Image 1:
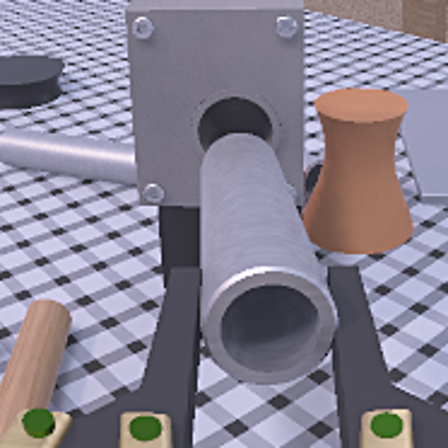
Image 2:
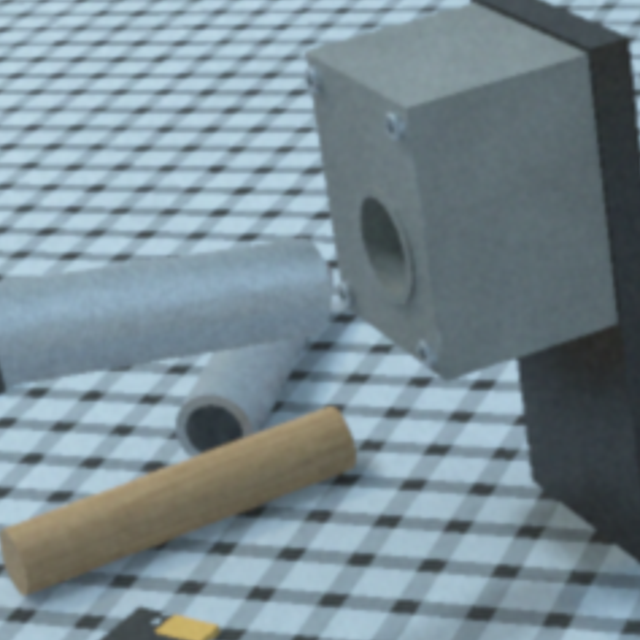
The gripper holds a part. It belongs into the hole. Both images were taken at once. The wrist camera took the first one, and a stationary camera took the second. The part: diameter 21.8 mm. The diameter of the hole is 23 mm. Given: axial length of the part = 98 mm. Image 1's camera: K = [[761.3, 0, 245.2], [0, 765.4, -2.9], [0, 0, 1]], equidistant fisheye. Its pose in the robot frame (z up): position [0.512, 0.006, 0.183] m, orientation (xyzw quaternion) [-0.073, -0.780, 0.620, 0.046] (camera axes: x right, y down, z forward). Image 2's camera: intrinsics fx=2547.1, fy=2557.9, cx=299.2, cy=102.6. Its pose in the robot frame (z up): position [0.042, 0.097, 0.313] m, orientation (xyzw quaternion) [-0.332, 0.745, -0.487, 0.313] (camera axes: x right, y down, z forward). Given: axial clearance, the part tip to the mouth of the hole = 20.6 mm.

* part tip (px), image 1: (240, 170)
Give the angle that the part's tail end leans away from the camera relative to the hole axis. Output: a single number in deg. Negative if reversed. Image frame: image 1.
-11
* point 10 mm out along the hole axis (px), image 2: (343, 258)
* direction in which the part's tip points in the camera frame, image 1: [-0.06, -0.04, 1.00]
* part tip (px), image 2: (307, 286)
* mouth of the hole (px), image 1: (235, 132)
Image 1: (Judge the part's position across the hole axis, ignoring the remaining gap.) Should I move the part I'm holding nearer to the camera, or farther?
I should move it nearer.
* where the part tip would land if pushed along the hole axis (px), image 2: (388, 260)
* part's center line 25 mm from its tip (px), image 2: (207, 302)
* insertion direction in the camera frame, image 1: [0.03, -0.23, 0.97]
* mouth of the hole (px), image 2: (382, 245)
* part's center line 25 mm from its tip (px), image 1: (245, 196)
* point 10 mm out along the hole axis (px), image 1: (233, 145)
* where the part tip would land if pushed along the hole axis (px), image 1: (242, 141)
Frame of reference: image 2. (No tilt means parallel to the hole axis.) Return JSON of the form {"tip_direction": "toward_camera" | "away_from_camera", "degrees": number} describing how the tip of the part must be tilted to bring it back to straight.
{"tip_direction": "toward_camera", "degrees": 9}
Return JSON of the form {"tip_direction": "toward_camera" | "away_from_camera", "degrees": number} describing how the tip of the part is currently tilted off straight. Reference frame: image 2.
{"tip_direction": "away_from_camera", "degrees": 9}
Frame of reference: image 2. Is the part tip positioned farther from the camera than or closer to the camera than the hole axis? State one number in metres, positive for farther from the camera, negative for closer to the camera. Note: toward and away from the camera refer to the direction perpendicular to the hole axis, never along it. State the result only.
-0.0007
